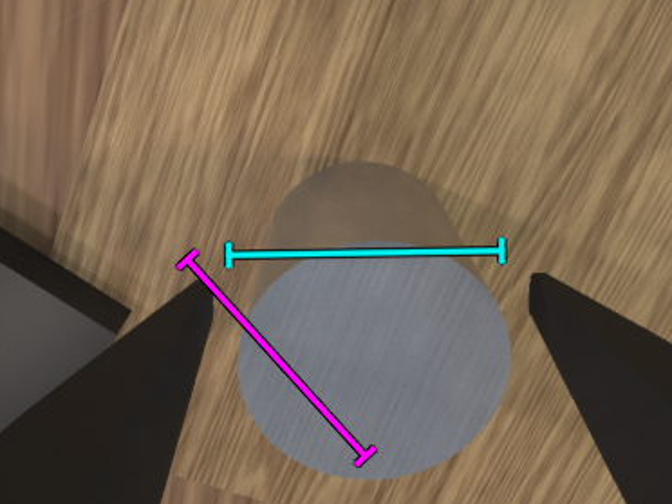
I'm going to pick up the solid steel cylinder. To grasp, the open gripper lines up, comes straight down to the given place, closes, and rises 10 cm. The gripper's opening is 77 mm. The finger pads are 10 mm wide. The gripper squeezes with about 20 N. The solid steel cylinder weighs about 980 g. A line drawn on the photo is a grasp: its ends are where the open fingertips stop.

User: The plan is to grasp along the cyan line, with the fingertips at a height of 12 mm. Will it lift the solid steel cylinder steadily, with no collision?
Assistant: Yes
